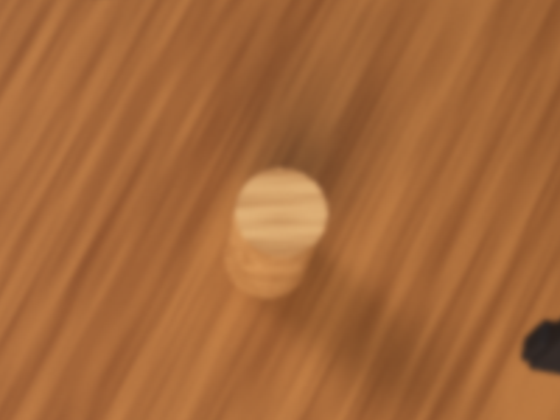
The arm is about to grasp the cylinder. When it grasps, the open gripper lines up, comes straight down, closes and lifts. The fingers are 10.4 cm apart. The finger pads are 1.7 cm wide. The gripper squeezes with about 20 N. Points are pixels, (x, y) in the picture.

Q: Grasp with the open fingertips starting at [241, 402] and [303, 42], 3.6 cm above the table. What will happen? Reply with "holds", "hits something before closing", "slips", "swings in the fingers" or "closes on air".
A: holds
